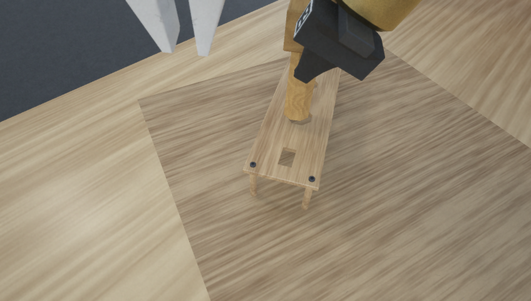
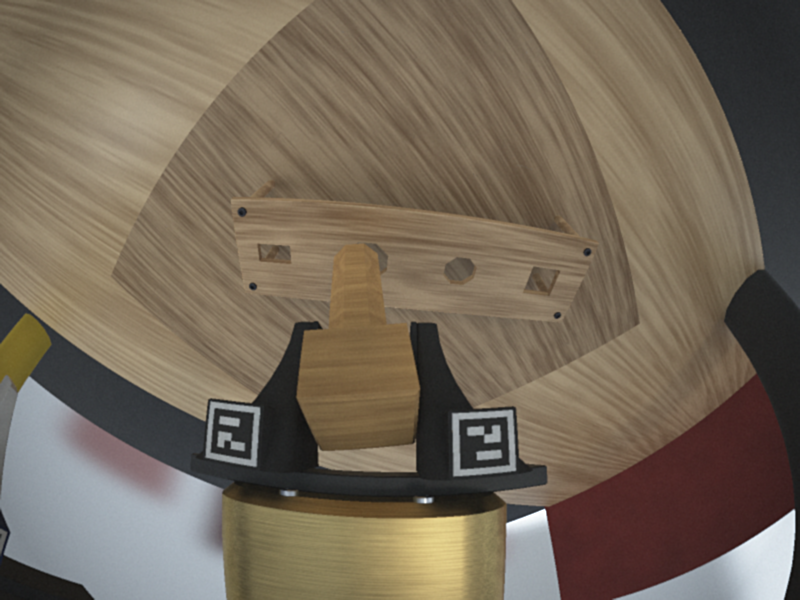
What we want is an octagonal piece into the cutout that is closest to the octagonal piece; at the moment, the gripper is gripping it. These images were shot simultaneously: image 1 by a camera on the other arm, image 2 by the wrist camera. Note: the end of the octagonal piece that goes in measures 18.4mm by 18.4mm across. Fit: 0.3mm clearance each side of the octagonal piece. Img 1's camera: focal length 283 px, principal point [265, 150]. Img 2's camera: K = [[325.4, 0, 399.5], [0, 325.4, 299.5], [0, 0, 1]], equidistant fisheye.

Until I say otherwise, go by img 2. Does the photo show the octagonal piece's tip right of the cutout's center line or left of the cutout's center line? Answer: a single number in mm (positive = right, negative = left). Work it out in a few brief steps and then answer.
Tip at [356, 262], cutout at [366, 261]
Gap along the axis ≈ 5.9 mm
Pushed straight in, it lands at [357, 255]
Its miss has a component of 9.1 px left
Scale that way ≈ 2.26 px/mm
Offset = 9.1 / 2.26 = 4.0 mm
Answer: -4.0

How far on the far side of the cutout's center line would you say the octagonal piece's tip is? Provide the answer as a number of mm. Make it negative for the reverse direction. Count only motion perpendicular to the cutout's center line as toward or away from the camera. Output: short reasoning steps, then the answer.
Img 2: tip at [356, 262], cutout at [366, 261]
Img 1: tip at [296, 113], cutout at [299, 116]
Let g be the gap along the axis, d the offset away from img 2's camera, and s the offset to the right in img 2
s ≈ -4.1 mm
In img 2 it looks 1.2 mm out along the axis: 0.53 g + 0.85 d + 0.02 s = 1.2
In img 1 it looks 1.9 mm out along the axis: 0.73 g - 0.14 d + 0.67 s = 1.9
Solving: g = 5.9 mm, d = -2.2 mm
Answer: -2.2

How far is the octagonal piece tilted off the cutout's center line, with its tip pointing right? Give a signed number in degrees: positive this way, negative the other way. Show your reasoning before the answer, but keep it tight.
Tip at [356, 262]
50 mm back along its center line: [359, 350]
If it were straight, that would be at [339, 349]
The difference has a component of 19.8 px right
At about 3.26 px/mm, that's 19.8 / 3.26 = 6.1 mm
Its tail end leans asin(6.1 / 50) = 7° that way, so its tip points left
Answer: -7
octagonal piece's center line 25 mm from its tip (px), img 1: [300, 84]
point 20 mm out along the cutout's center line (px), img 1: [302, 96]
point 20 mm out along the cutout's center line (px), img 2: [361, 288]
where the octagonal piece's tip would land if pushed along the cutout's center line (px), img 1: [295, 118]

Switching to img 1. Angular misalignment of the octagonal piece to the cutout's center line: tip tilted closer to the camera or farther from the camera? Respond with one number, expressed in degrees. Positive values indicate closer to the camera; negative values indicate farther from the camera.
7

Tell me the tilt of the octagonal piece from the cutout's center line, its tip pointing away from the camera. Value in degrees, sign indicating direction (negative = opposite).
-7

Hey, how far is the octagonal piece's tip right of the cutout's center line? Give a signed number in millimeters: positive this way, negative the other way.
-3.0
